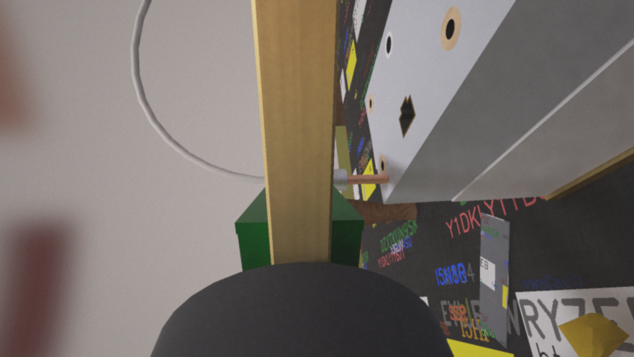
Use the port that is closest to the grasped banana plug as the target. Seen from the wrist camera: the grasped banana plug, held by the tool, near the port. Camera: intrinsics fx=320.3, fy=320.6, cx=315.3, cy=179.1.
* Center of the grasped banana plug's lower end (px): (388, 178)
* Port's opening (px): (382, 165)
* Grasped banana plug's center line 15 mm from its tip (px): (352, 179)
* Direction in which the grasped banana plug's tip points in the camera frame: [1.00, -0.02, 0.05]
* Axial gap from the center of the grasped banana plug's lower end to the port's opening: 1.1 mm
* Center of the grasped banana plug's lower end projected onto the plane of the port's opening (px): (390, 178)
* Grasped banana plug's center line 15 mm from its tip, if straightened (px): (353, 180)

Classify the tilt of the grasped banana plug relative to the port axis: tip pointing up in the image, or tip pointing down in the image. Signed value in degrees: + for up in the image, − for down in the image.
-2

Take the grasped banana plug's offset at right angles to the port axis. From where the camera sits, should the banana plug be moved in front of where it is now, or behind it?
behind

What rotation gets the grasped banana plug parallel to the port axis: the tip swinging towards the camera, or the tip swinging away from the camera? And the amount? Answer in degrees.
2° away
